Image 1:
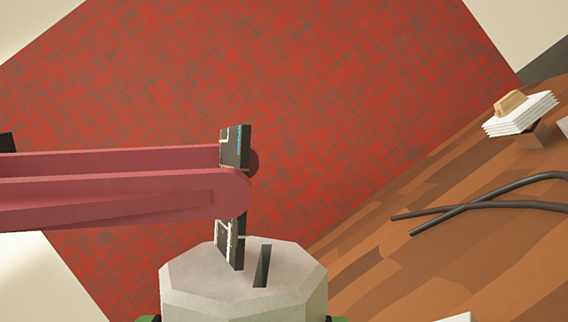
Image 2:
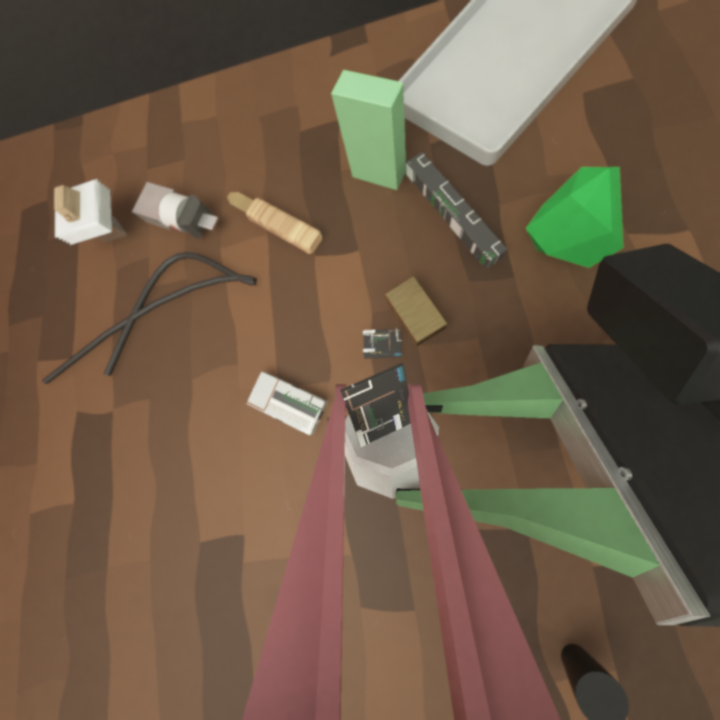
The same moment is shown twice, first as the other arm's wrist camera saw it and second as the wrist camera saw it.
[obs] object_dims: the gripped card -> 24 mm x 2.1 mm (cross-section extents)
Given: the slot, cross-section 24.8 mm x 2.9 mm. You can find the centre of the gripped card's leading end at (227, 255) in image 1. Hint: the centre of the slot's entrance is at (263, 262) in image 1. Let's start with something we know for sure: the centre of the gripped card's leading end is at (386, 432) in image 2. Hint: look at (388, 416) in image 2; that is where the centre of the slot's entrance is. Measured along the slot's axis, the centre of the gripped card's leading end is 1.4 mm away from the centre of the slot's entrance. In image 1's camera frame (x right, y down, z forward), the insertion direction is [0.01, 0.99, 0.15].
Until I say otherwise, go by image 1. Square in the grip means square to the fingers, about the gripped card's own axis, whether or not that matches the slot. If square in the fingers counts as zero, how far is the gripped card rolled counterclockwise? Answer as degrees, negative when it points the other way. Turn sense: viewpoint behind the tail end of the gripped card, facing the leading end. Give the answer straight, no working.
20.5

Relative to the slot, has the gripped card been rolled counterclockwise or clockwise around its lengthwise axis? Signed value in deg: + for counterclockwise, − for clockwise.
22.4

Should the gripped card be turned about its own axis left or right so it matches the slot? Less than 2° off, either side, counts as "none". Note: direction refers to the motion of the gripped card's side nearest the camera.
Left

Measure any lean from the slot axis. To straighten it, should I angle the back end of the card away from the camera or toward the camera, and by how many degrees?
Toward the camera, 6.9 degrees

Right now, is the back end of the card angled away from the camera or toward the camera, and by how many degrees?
Away from the camera, 6.9 degrees

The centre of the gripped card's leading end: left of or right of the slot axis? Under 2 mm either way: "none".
Left

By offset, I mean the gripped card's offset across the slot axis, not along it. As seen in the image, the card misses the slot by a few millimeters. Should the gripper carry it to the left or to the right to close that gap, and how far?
To the right, 9 mm

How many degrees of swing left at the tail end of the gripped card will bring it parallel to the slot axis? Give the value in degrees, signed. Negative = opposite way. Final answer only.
4.4

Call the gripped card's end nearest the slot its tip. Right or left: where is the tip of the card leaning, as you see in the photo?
left

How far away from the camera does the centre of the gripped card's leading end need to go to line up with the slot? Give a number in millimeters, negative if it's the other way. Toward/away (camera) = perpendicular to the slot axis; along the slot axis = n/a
-2

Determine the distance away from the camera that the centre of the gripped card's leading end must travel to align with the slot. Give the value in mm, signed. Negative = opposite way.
-2
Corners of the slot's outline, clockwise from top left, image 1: (261, 244), (272, 244), (266, 287), (252, 287)
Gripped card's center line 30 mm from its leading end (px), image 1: (233, 135)
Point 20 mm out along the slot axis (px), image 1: (262, 183)
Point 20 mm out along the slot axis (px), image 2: (387, 385)
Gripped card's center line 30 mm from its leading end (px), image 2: (373, 381)
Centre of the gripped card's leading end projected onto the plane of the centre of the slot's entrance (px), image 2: (386, 434)
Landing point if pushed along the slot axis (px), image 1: (227, 260)
